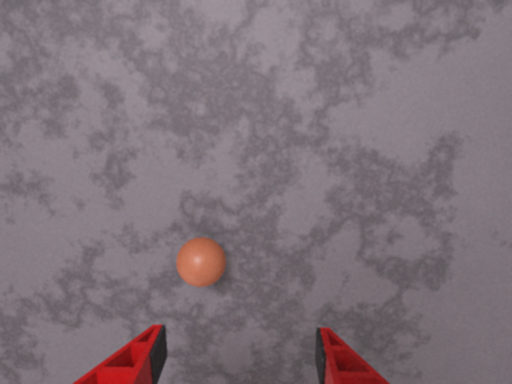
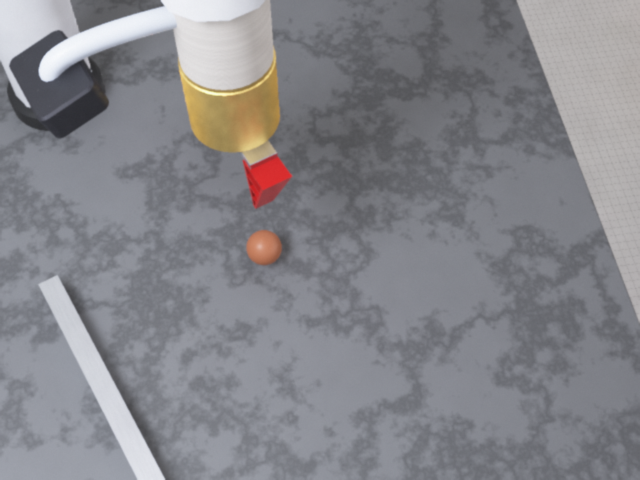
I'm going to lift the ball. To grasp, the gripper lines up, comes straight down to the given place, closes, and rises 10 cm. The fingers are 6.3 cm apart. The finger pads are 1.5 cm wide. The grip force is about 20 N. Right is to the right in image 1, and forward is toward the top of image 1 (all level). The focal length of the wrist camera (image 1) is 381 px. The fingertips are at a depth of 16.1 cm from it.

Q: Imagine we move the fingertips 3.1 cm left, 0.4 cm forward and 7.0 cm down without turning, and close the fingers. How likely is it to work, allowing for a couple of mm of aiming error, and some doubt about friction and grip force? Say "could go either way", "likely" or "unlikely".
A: could go either way

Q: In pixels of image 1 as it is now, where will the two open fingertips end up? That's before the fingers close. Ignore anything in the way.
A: (144, 259) and (248, 260)
